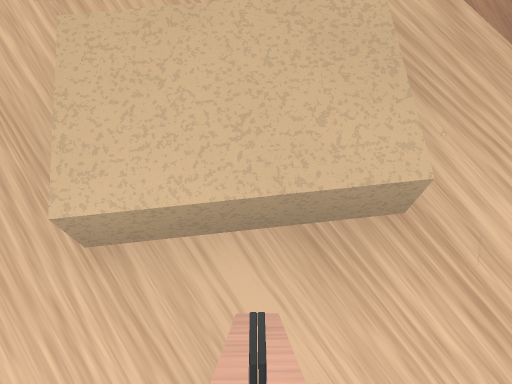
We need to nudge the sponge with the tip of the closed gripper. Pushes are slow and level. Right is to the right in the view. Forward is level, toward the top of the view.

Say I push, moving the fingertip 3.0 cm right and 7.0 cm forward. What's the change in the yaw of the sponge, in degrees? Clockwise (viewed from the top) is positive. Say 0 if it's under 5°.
-33
